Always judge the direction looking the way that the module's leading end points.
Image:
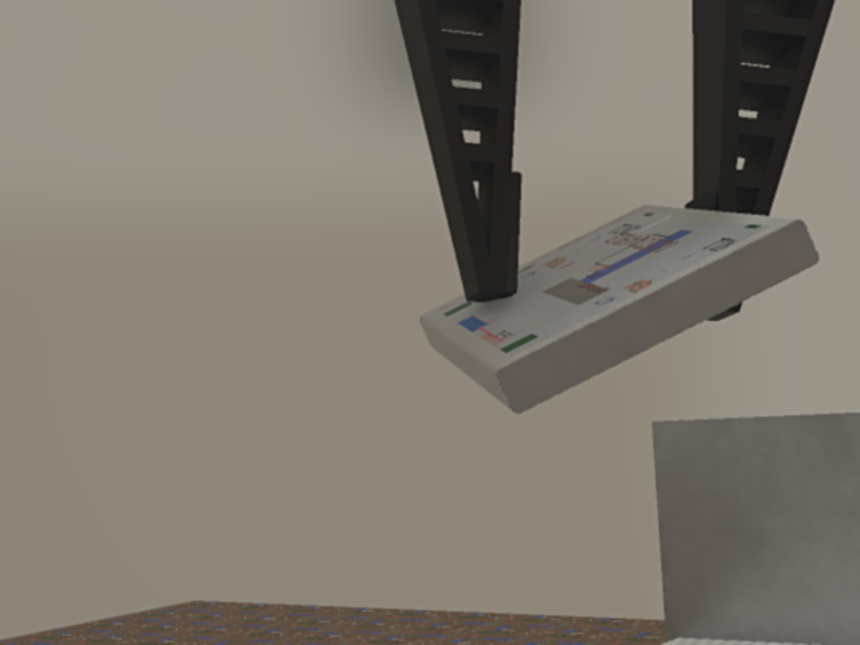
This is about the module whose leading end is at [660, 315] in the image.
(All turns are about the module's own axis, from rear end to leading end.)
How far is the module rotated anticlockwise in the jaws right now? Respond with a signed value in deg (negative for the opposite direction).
-31

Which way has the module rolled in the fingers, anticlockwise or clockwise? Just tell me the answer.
clockwise
